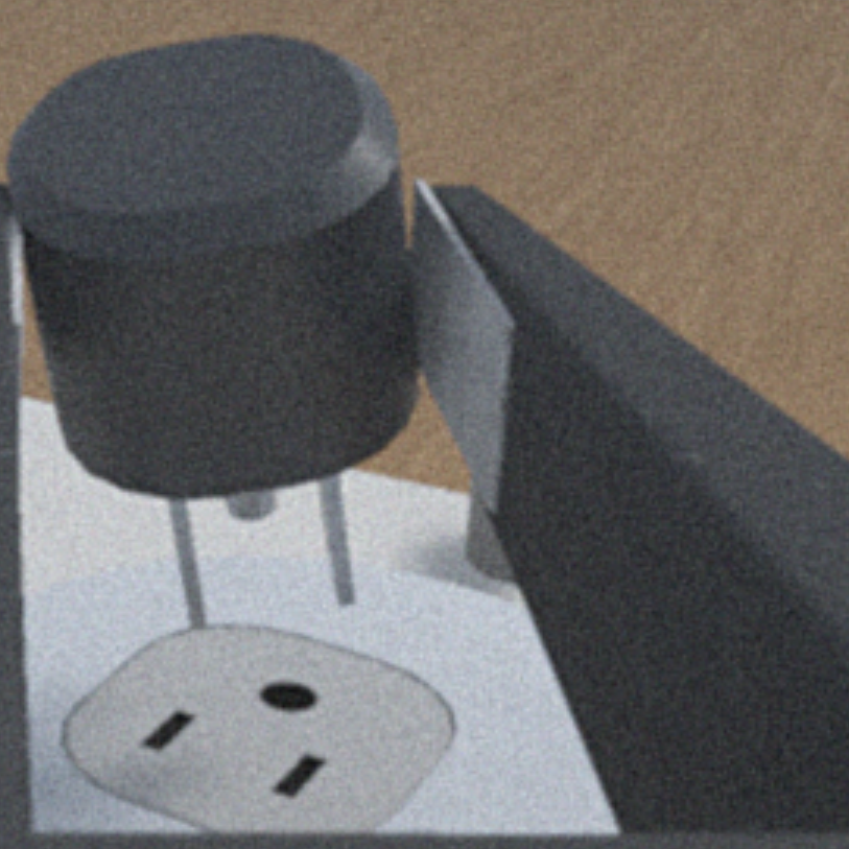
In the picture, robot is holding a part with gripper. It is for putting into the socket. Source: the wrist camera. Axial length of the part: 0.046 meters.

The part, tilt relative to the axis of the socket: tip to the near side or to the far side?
Far side

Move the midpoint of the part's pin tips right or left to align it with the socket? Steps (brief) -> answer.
Tip at (260, 552), socket at (259, 725)
Gap along the axis ≈ 14.9 mm
Pushed straight in, it lands at (253, 700)
Its miss has a component of 7.2 px left
Scale that way ≈ 11.25 px/mm
Offset = 7.2 / 11.25 = 0.6 mm
Answer: Right

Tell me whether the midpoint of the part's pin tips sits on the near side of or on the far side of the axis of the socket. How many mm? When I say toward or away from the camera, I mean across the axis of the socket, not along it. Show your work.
Tip at (260, 552), socket at (259, 725)
Gap along the axis ≈ 14.9 mm
Pushed straight in, it lands at (253, 700)
Its miss has a component of 24.7 px to the far side
Scale that way ≈ 5.96 px/mm
Offset = 24.7 / 5.96 = 4.1 mm
Answer: Far side, 4.1 mm

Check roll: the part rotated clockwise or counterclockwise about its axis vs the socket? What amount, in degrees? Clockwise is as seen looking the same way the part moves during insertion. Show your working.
Across its tip, its midline runs from (181, 564) to (340, 540)
Matched to the socket, that would run from (190, 532) to (334, 573)
So it's rolled about 33° counterclockwise
Answer: Counterclockwise, 33°

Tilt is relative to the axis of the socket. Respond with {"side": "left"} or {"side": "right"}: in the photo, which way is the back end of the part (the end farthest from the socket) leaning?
{"side": "left"}
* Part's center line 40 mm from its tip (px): (204, 182)
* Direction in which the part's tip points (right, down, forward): [0.17, 0.82, 0.54]
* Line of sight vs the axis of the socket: 58°
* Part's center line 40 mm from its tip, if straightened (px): (281, 118)
